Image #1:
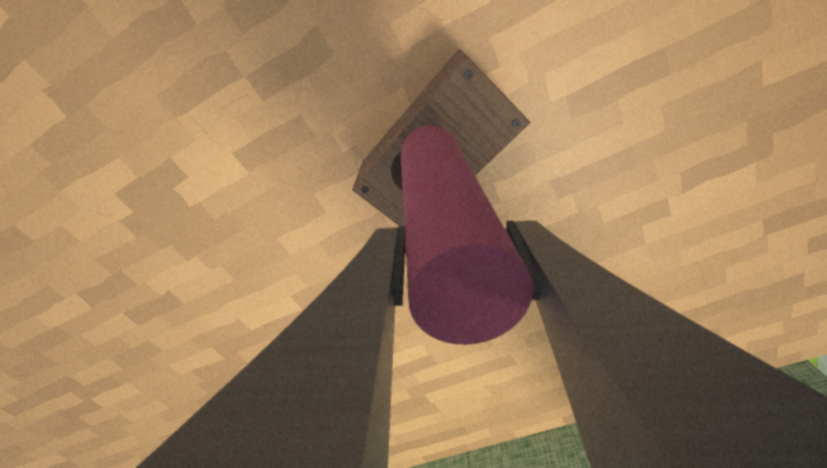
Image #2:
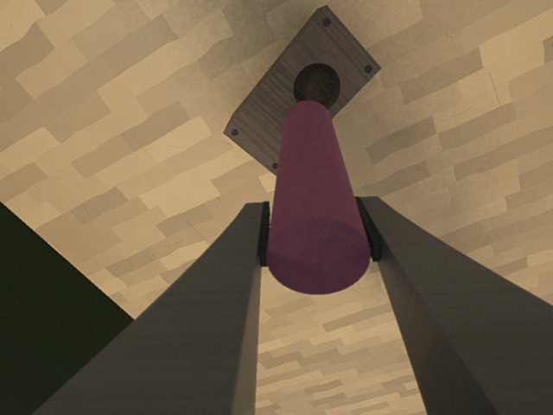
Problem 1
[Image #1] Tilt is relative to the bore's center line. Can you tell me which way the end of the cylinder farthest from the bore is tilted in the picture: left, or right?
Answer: Right
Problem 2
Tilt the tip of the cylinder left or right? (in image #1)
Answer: Right
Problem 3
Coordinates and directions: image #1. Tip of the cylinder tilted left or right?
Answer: Left
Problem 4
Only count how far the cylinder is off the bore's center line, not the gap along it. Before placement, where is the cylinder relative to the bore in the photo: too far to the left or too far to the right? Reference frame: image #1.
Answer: It's too far to the right.
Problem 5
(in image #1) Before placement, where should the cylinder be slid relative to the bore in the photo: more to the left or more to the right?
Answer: It should be slid more to the left.
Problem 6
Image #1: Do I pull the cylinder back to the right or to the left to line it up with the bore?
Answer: left
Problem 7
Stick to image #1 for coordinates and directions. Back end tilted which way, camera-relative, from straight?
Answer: Toward the camera.
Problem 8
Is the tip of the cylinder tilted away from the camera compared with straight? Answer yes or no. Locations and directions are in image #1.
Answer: yes
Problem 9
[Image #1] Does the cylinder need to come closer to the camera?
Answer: No.
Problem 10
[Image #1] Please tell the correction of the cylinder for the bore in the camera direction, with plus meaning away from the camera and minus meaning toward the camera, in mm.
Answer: +15.9 mm
